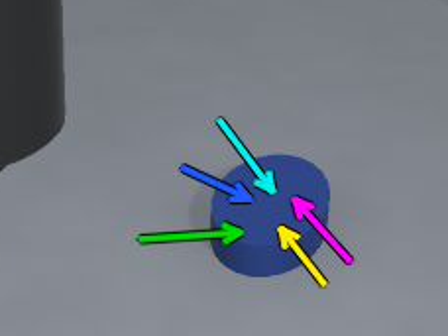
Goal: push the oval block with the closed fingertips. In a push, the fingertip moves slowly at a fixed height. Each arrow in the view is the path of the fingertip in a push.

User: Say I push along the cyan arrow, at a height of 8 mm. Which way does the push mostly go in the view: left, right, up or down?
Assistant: down

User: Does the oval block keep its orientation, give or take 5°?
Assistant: No
